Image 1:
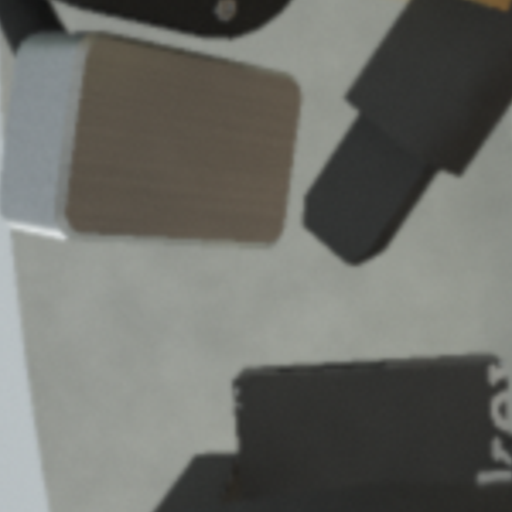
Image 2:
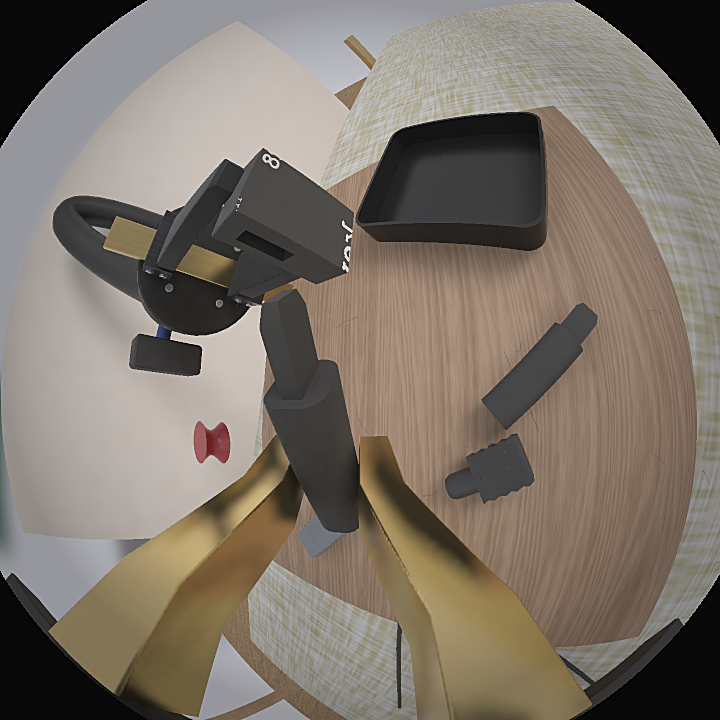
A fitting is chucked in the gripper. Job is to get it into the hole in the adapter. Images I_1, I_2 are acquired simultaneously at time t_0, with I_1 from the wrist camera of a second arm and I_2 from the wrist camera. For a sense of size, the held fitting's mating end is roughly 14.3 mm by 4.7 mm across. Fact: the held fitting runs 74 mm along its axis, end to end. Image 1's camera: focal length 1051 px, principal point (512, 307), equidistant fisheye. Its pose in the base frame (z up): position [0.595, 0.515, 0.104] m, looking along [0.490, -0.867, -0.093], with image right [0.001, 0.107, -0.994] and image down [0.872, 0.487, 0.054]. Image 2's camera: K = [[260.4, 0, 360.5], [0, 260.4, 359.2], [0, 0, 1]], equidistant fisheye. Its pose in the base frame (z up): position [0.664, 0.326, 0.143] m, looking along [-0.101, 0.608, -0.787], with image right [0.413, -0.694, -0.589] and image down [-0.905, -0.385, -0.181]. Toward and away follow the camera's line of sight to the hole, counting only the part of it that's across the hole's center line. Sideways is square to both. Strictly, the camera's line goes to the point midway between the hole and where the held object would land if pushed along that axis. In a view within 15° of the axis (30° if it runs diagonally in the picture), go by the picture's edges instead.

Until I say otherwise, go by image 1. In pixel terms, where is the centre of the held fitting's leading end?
(329, 245)
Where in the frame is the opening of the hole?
(331, 366)
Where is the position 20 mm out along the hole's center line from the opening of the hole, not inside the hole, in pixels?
(323, 224)
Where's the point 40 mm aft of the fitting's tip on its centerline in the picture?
(479, 24)
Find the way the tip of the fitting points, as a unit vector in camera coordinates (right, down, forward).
[-0.57, 0.80, 0.20]
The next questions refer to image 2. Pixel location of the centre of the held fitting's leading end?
(280, 295)
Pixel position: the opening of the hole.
(265, 246)
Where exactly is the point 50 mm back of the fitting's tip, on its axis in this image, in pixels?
(329, 467)
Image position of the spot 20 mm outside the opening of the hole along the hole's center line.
(249, 319)
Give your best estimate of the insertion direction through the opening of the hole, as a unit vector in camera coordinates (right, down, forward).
[0.06, -0.98, 0.18]
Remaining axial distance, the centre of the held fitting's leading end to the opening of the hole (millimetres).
17.1 mm
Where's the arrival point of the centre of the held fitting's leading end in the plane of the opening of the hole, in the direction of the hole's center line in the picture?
(294, 227)
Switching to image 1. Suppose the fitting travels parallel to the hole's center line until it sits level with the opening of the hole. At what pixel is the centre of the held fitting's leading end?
(335, 358)
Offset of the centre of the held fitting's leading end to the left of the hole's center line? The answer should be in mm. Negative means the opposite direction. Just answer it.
-0.6
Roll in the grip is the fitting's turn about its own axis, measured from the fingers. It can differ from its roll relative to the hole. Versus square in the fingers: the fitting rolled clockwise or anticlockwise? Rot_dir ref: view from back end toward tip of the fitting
Anticlockwise
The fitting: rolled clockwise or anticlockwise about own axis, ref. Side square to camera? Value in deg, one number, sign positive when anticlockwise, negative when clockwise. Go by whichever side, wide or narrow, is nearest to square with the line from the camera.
-28
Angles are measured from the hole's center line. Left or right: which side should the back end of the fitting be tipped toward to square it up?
Left
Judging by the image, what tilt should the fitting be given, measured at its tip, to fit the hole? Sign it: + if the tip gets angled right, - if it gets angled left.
35°
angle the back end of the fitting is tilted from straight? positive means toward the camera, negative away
+18°
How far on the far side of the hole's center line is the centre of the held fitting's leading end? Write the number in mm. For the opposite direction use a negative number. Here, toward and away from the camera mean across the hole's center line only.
12.0
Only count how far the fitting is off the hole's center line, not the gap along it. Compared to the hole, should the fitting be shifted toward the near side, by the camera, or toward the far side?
Toward the near side, 12.0 mm.
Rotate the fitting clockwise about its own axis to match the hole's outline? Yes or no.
No
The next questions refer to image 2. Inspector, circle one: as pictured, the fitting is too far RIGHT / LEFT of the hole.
Right
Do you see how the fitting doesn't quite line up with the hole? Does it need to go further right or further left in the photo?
It needs to go further left.
